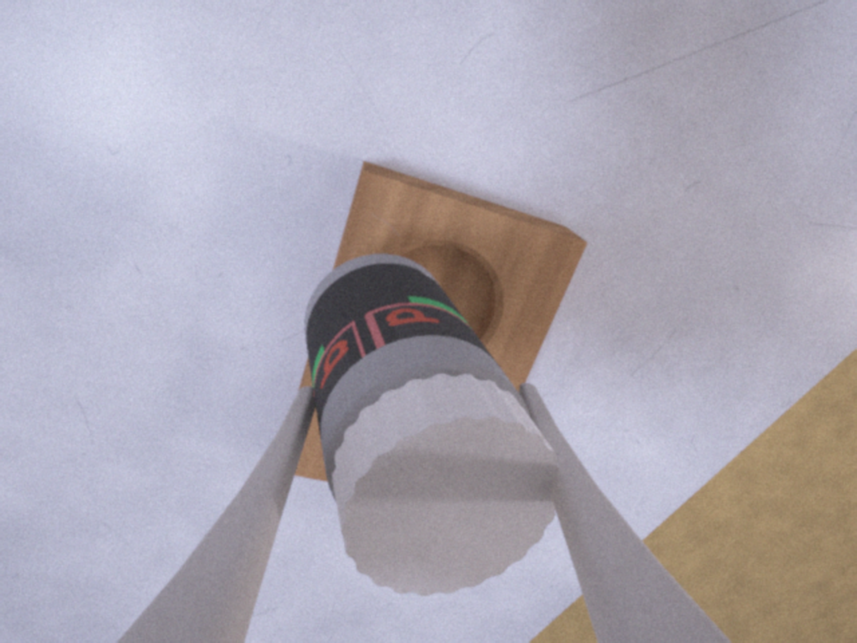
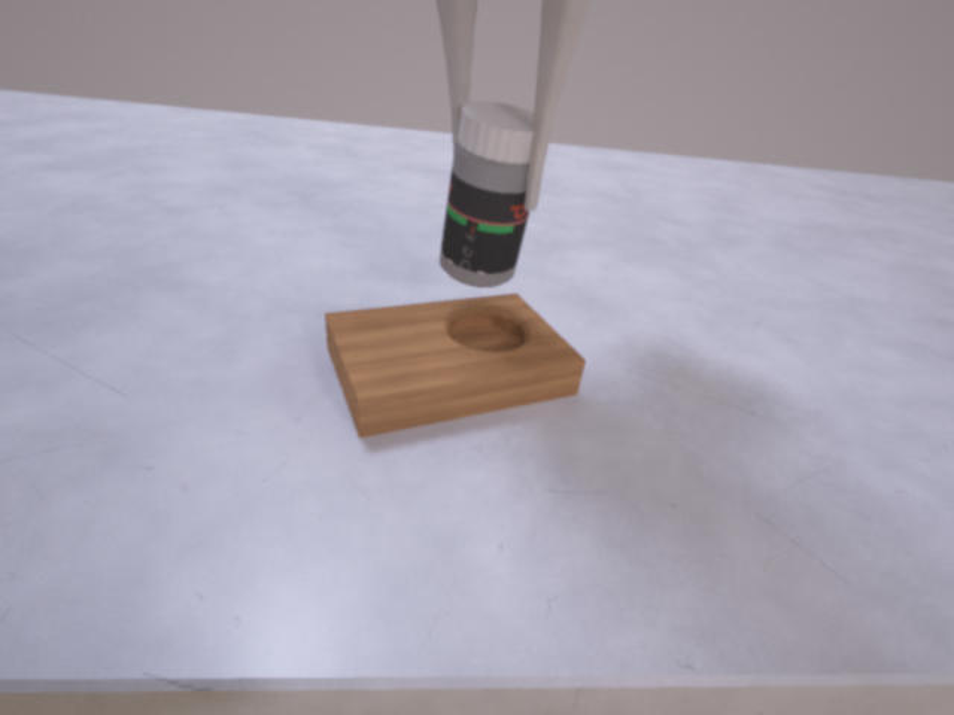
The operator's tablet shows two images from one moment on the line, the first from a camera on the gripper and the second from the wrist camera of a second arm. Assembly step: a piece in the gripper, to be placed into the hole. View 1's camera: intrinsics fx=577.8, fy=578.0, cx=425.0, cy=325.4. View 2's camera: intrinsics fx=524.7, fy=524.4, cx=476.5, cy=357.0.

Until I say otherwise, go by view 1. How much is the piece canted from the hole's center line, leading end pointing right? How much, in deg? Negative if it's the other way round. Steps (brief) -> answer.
Leading end at [376, 319]
50 mm back along its center line: [423, 433]
If it were straight, that would be at [384, 428]
The difference has a component of 36.4 px right
At about 5.53 px/mm, that's 36.4 / 5.53 = 6.6 mm
Its tail end leans asin(6.6 / 50) = 8° that way, so its leading end points left
Final answer: -8
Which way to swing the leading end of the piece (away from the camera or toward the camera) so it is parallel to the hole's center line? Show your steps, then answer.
Leading end at [376, 319]
50 mm back along its center line: [423, 433]
If it were straight, that would be at [384, 428]
The difference has a component of 14.8 px away from the camera
At about 4.64 px/mm, that's 14.8 / 4.64 = 3.2 mm
Its tail end leans asin(3.2 / 50) = 4° that way, so its leading end points toward the camera
Final answer: Away
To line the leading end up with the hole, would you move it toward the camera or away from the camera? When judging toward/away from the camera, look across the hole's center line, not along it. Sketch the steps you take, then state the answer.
View 1: leading end at [376, 319], hole at [435, 307]
View 2: leading end at [476, 268], hole at [487, 328]
Let g be the gap along the axis, d the offset away from view 1's camera, and s the offset to the right in view 1
s ≈ -16.8 mm
In view 1 it looks -2.0 mm out along the axis: 0.39 g + 0.91 d + 0.11 s = -2.0
In view 2 it looks 28.0 mm out along the axis: 0.87 g - 0.41 d - 0.27 s = 28.0
Solving: g = 22.4 mm, d = -9.8 mm
Final answer: Away
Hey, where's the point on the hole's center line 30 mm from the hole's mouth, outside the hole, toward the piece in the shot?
[450, 351]
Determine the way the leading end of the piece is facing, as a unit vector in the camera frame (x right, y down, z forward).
[-0.25, -0.43, 0.87]
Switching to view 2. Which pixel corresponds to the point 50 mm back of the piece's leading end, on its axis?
[496, 166]
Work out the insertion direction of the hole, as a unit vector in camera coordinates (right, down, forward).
[-0.10, 0.83, 0.54]
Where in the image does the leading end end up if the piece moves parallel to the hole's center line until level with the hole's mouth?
[472, 309]
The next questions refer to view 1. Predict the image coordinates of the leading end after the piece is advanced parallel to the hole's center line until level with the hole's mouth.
[373, 289]
